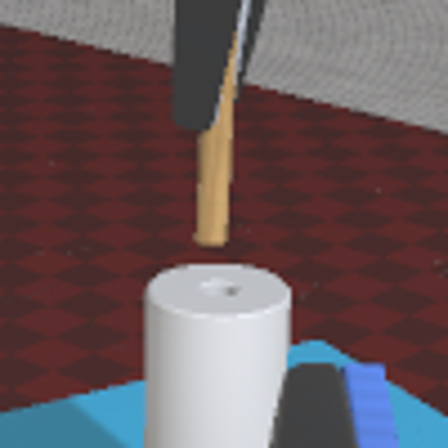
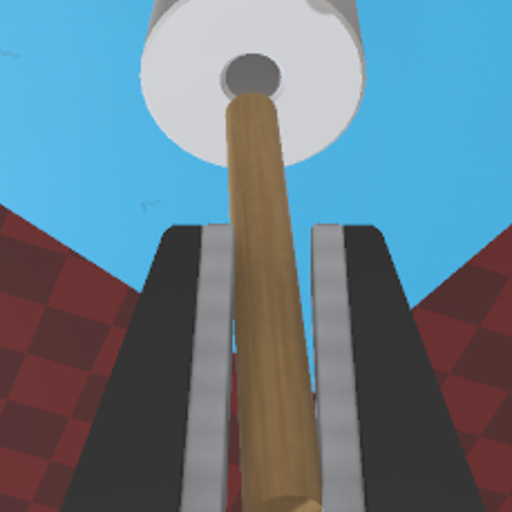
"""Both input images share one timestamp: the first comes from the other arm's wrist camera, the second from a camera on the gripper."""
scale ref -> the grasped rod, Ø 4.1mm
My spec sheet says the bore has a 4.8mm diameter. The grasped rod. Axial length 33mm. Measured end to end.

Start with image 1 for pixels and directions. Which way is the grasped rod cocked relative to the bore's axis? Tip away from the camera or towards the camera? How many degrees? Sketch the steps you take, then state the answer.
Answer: Tip at [211, 240]
10 mm back along its center line: [214, 167]
If it were straight, that would be at [213, 168]
The difference has a component of 1.7 px away from the camera
At about 2.44 px/mm, that's 1.7 / 2.44 = 0.7 mm
Its back end leans asin(0.7 / 10) = 4° that way, so its tip points towards the camera
Final answer: Towards, 4°
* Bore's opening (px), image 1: [218, 288]
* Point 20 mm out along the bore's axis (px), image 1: [223, 145]
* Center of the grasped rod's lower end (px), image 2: [251, 114]
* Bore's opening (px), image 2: [253, 80]
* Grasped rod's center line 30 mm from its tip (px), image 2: [280, 463]
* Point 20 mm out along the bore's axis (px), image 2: [247, 248]
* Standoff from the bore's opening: 6.7 mm
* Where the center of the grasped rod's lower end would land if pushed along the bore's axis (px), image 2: [252, 67]
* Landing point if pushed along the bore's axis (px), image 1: [209, 287]
